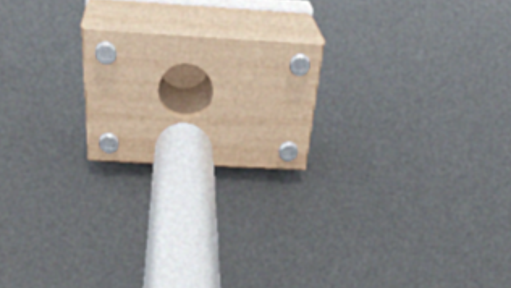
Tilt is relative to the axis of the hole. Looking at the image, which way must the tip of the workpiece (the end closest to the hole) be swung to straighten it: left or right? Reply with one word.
left
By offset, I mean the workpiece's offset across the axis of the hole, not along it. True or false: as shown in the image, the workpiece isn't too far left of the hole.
False
